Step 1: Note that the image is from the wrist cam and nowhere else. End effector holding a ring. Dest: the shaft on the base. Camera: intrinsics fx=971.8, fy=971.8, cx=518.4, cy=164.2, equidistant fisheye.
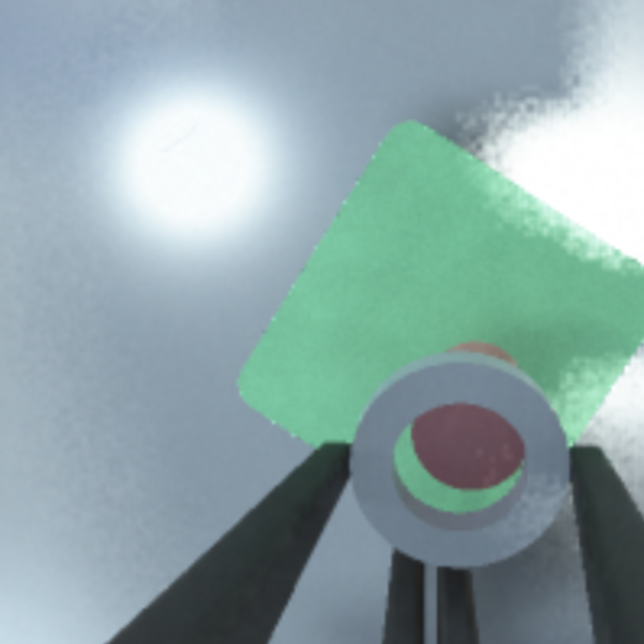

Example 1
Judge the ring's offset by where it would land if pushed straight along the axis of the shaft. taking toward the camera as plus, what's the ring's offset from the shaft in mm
-1.2 mm

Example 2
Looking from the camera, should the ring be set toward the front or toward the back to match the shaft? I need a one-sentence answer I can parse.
It should be set toward the front.

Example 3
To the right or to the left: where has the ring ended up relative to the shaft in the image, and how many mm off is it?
To the left, 1.4 mm

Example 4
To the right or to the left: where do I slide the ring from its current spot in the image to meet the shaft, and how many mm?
To the right, 1.4 mm
